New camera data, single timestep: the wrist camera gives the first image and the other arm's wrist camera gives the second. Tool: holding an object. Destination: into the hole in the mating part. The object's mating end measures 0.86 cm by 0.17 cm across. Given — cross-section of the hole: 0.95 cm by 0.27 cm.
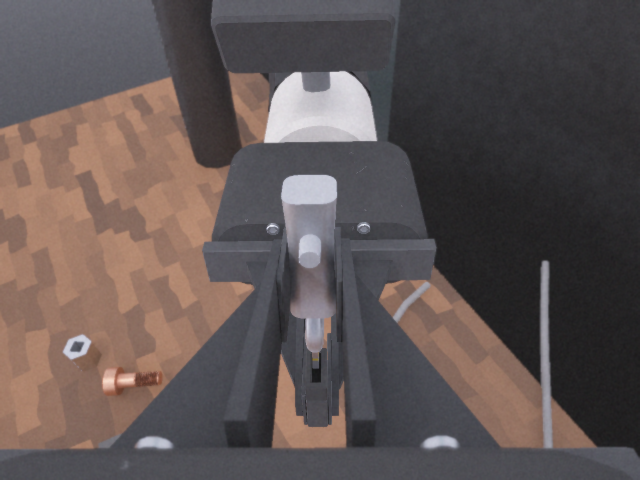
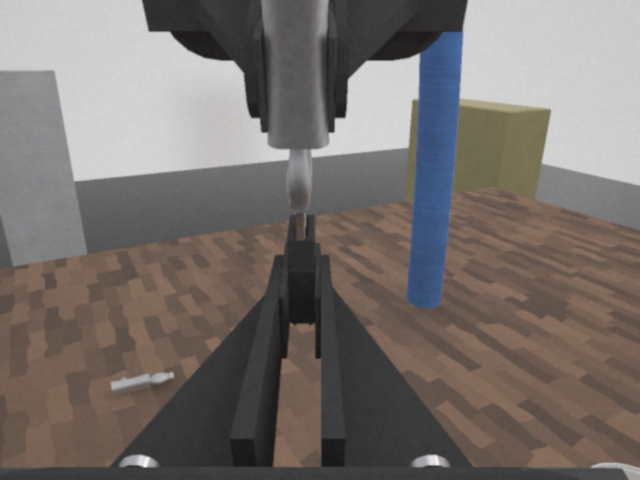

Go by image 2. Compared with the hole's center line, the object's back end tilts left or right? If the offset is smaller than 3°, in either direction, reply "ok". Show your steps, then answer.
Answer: Tip at (301,229)
30 mm back along its center line: (297,93)
If it were straight, that would be at (298,89)
The difference has a component of 0.5 px left
At about 5.35 px/mm, that's 0.5 / 5.35 = 0.1 mm
Its back end leans asin(0.1 / 30) = 0° that way
=> ok

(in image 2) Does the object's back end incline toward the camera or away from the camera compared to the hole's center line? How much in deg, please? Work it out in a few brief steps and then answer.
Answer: Tip at (301,229)
30 mm back along its center line: (297,93)
If it were straight, that would be at (298,89)
The difference has a component of 3.6 px toward the camera
At about 1.11 px/mm, that's 3.6 / 1.11 = 3.2 mm
Its back end leans asin(3.2 / 30) = 6° that way, so its tip points away from the camera
=> toward, 6°

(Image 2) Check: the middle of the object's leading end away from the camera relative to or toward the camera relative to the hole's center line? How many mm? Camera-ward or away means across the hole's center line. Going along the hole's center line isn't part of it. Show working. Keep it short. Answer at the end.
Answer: Image 2: tip at (301,229), hole at (301,225)
Image 1: tip at (316,356), hole at (316,366)
Let g be the gap along the axis, d the offset away from image 2's camera, and s the offset to the right in image 2
s ≈ -0.1 mm
In image 2 it looks -0.8 mm out along the axis: 0.89 g + 0.45 d = -0.8
In image 1 it looks 2.8 mm out along the axis: 0.54 g - 0.84 d + 0.01 s = 2.8
Solving: g = 0.6 mm, d = -3.0 mm
=> toward, 3.0 mm
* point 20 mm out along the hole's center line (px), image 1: (314,322)
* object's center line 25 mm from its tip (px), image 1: (313,291)
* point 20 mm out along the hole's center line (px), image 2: (299,139)
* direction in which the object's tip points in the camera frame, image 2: [0.00, 0.82, 0.57]
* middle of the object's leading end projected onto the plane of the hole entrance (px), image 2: (301,232)
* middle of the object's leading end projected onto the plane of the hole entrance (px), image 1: (316,357)

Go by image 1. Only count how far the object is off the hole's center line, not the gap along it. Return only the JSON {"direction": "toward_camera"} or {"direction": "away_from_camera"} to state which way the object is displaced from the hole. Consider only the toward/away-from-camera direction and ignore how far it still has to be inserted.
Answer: {"direction": "away_from_camera"}

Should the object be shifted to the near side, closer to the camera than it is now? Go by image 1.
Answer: Yes
